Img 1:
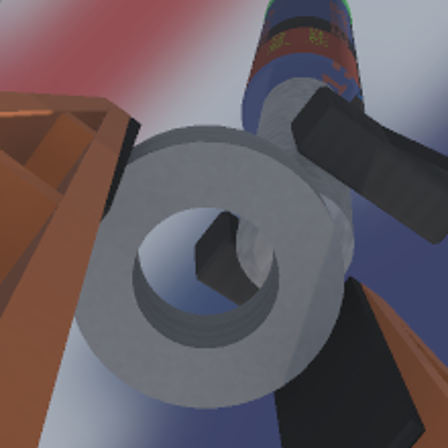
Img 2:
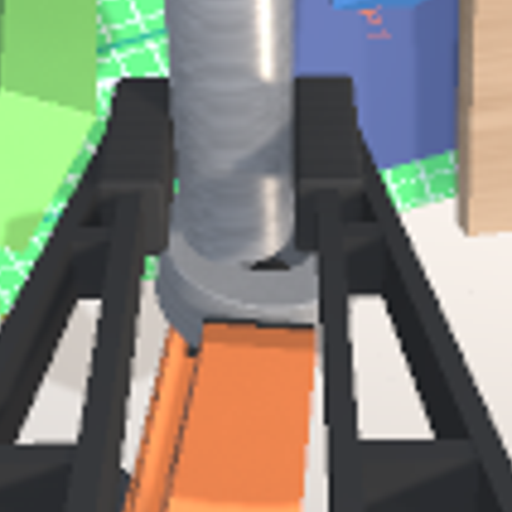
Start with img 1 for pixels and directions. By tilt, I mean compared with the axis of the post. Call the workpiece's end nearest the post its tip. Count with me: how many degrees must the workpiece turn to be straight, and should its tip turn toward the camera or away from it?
7 degrees, toward the camera.

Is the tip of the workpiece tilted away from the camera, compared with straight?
Yes

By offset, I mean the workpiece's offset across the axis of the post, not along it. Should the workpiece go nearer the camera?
No

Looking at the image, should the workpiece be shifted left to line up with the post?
No

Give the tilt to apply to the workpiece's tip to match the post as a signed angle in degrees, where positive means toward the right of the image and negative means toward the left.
+4°
